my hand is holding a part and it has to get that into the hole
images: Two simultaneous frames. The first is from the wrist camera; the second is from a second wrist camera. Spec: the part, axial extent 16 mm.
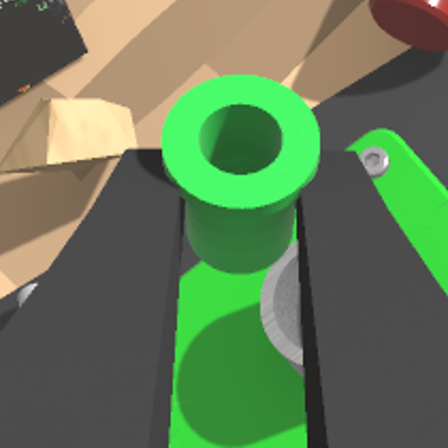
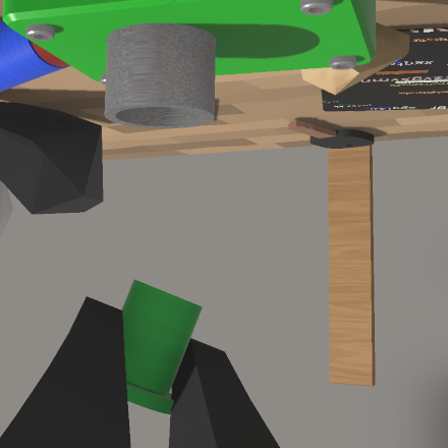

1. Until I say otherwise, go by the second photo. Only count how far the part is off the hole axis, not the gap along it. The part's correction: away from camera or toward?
Away from the camera.

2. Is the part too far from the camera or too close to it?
Too close to the camera, by 3 mm.

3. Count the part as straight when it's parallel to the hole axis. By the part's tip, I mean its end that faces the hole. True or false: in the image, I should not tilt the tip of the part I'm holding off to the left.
False

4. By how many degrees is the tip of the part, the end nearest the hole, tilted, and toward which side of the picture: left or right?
21° to the right

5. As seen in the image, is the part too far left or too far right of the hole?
Too far right

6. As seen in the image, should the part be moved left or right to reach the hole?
Left

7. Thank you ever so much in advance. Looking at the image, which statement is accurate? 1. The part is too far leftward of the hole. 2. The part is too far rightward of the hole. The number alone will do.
2
